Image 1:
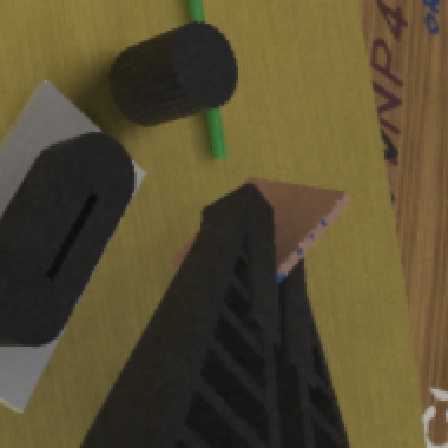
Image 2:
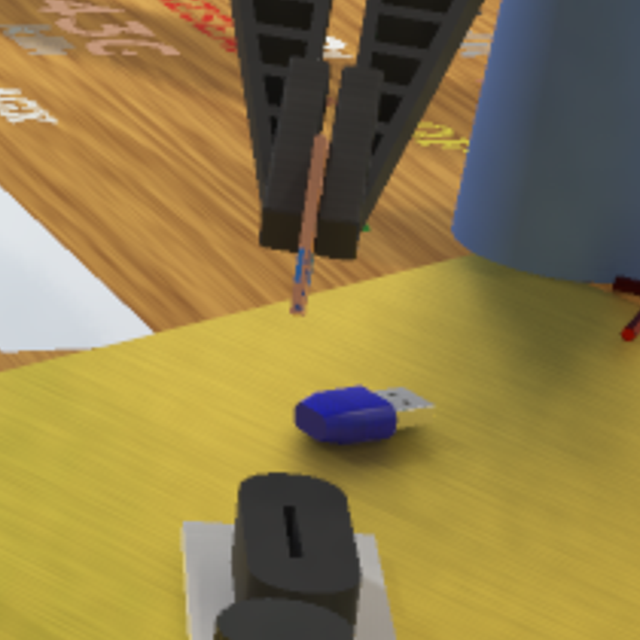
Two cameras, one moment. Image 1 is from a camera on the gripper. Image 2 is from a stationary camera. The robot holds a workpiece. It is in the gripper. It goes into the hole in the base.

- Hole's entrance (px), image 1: (72, 235)
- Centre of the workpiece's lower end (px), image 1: (211, 222)
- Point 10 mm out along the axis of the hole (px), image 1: (98, 231)
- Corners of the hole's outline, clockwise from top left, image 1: (92, 191), (99, 197), (53, 281), (45, 275)
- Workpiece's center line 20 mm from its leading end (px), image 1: (266, 236)
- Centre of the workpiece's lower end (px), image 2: (297, 315)
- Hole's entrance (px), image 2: (292, 531)
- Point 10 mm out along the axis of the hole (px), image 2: (298, 482)
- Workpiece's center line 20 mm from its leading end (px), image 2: (313, 205)
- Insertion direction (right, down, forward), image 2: [-0.14, 0.90, 0.41]
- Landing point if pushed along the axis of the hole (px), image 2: (273, 531)
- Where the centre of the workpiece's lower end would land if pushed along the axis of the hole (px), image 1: (85, 241)

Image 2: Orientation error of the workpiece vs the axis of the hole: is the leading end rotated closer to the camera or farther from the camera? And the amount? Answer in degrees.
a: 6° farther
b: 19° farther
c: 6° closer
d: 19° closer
d

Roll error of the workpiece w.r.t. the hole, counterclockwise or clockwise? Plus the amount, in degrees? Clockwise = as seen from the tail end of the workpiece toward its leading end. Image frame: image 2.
8° clockwise

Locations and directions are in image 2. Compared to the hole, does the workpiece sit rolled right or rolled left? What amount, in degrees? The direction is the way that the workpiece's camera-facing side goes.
8° left

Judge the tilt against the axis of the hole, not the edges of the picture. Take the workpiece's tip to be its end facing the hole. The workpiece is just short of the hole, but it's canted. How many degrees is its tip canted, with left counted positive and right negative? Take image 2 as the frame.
+2°

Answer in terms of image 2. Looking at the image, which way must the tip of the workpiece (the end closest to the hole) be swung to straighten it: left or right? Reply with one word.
right

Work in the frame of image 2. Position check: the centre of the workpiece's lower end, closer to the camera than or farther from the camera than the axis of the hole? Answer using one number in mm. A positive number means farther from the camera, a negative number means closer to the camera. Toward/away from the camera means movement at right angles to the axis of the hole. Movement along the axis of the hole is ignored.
-1.2

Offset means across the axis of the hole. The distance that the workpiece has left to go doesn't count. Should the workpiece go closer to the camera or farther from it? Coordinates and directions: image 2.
Farther

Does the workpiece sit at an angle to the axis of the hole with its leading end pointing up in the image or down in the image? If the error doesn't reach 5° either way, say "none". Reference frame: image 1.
Up

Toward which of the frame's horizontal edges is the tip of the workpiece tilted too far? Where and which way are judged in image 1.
Toward the top edge
